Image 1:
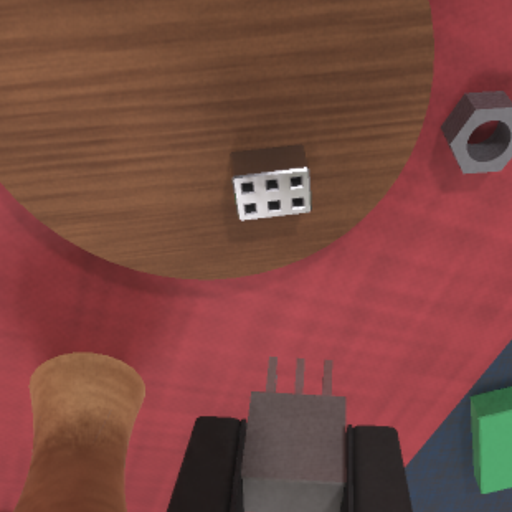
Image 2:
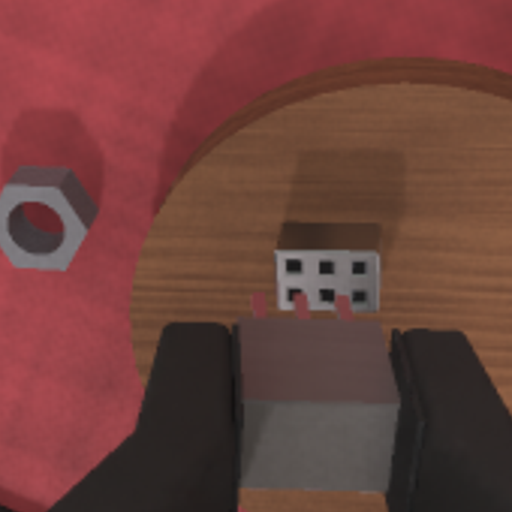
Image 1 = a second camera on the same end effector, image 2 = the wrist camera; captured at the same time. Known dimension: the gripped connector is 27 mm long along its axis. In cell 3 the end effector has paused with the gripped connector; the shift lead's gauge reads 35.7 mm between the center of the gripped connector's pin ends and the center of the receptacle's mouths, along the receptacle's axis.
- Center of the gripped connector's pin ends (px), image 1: (300, 369)
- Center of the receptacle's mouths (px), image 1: (273, 196)
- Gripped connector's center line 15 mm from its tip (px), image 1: (296, 436)
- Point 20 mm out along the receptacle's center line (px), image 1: (283, 255)
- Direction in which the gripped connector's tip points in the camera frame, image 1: [0.03, -0.74, 0.67]
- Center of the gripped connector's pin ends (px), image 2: (298, 316)
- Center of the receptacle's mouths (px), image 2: (326, 282)
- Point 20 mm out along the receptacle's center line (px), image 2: (314, 351)
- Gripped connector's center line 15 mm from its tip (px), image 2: (307, 383)
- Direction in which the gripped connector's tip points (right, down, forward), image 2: [0.00, -0.46, 0.89]
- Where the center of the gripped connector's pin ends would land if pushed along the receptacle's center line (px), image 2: (322, 194)
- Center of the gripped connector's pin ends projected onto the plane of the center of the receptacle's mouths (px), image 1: (280, 252)

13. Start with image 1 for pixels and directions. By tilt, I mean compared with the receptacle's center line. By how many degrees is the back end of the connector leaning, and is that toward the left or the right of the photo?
10°, toward the left.

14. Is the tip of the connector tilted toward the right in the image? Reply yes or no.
yes

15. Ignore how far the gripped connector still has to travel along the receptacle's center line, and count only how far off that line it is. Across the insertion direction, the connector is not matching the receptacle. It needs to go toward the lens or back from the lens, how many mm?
Toward the lens, 15.1 mm.

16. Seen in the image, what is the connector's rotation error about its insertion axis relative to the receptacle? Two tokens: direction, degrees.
clockwise 6

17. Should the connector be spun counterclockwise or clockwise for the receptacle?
Counterclockwise

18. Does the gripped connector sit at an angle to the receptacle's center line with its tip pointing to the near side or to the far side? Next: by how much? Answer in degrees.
0°

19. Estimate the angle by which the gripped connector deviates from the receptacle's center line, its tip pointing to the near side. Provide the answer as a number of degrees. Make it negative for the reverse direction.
0
